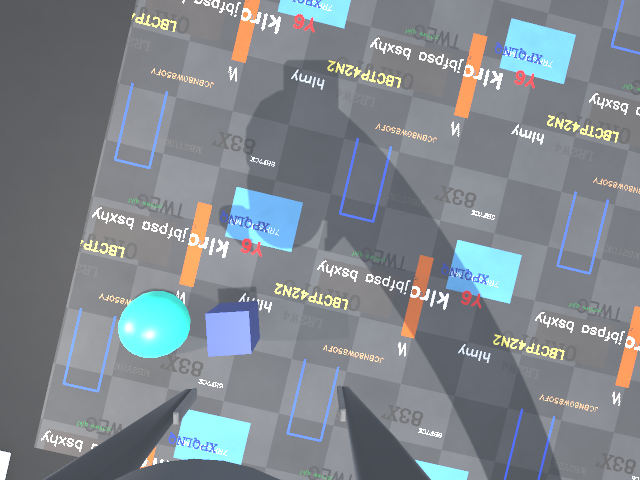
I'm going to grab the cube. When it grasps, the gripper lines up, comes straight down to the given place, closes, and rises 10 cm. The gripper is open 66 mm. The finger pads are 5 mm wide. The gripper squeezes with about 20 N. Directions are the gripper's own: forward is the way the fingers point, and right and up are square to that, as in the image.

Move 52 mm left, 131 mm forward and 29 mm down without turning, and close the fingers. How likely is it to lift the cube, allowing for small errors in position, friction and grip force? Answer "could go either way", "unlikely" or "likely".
could go either way

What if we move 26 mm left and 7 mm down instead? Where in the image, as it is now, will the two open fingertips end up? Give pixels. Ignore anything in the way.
(141, 407) and (282, 405)

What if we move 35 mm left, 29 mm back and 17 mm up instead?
(67, 394) and (249, 391)

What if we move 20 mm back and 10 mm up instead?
(175, 396) and (340, 393)

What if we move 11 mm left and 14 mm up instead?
(173, 363) and (313, 361)
